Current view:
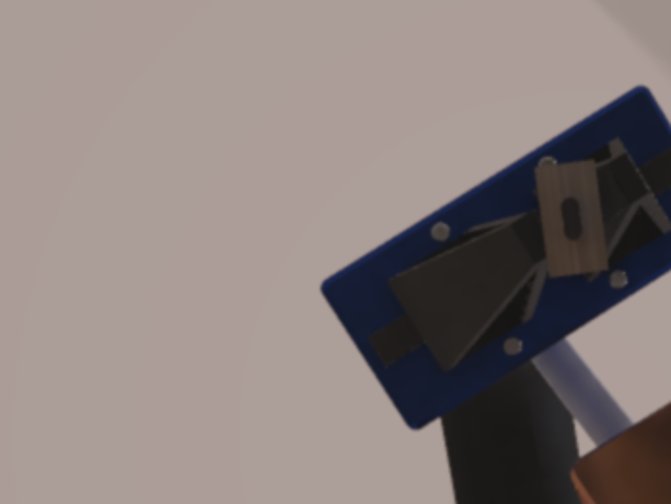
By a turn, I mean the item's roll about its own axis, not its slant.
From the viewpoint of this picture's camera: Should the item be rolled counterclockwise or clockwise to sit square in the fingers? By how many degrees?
Counterclockwise, 24 degrees
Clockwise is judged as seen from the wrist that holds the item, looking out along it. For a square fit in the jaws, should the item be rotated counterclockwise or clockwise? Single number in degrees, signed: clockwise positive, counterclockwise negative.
+24
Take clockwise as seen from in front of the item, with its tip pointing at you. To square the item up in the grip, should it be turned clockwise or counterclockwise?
Counterclockwise
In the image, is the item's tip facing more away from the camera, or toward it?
Toward
